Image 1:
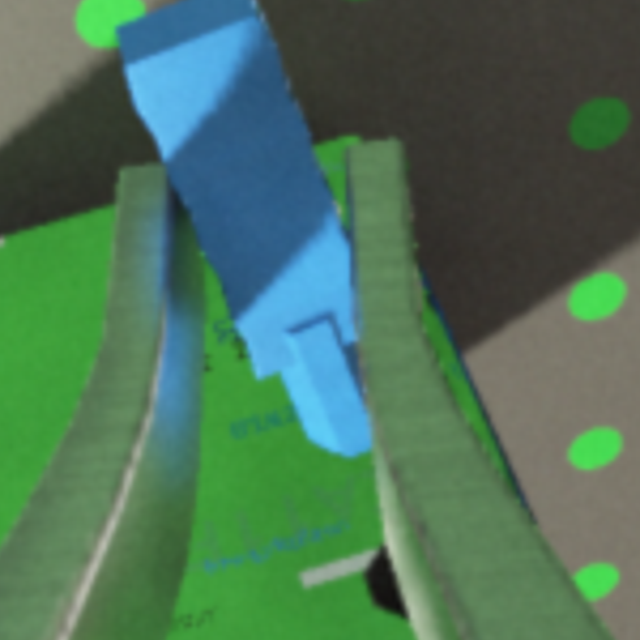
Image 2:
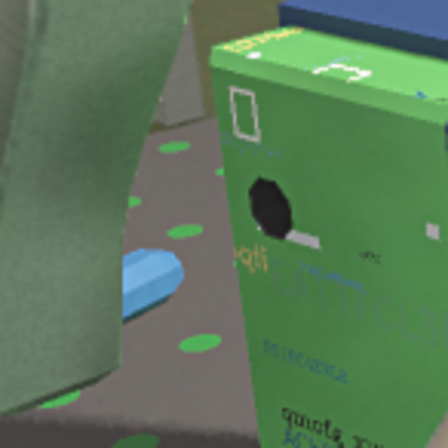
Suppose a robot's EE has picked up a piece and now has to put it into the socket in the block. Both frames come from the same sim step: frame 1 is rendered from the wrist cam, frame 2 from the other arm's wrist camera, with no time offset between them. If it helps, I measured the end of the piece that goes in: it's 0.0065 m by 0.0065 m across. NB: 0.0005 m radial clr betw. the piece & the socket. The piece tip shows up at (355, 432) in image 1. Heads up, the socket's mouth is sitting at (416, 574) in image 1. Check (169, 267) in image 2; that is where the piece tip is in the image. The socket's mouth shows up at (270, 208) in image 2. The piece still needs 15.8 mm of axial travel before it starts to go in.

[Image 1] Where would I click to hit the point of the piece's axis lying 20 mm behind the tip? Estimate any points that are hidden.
(274, 238)
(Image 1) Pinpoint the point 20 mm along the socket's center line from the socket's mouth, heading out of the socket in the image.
(376, 401)
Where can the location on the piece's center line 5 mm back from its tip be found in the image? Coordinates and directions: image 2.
(134, 285)
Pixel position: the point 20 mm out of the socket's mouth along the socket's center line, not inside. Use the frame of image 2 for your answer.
(124, 263)
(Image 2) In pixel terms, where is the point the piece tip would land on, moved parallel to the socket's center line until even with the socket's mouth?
(282, 224)
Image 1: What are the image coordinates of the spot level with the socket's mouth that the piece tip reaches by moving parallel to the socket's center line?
(387, 565)
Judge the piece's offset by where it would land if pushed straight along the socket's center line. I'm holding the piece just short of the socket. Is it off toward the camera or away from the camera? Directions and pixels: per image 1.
It's off away from the camera.
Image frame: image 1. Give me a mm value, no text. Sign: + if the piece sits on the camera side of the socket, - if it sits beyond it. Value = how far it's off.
-1.5
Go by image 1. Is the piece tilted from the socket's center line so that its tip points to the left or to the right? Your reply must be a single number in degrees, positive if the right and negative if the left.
6.5
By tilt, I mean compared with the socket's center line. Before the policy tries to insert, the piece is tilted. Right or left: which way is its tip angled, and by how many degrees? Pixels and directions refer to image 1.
Right, 6.5 degrees
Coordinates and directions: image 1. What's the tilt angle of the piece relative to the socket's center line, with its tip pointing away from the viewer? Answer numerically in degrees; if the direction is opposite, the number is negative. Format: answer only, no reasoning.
-1.9
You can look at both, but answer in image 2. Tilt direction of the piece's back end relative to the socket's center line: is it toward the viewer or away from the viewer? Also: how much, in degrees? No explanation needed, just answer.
4.7° toward
